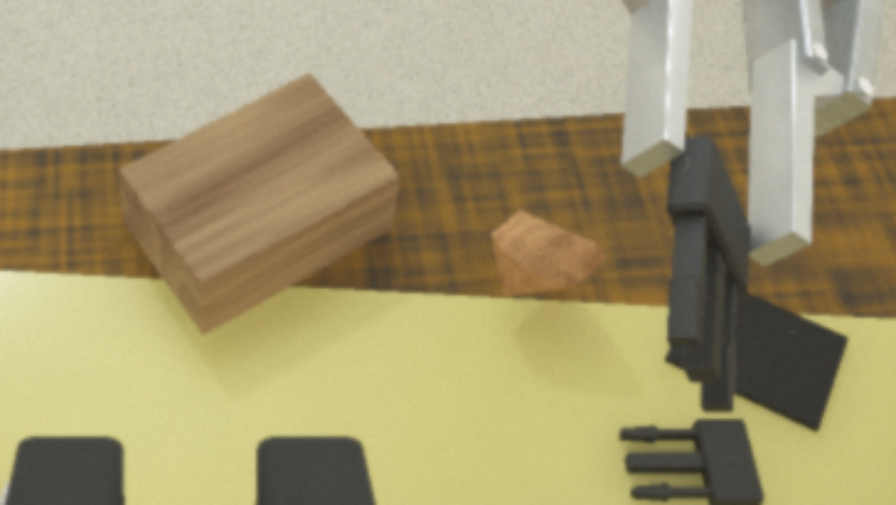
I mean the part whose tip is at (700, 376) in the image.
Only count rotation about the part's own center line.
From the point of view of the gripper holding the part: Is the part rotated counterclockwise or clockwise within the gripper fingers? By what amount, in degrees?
counterclockwise, 29°

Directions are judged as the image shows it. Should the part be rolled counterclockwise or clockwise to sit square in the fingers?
counterclockwise
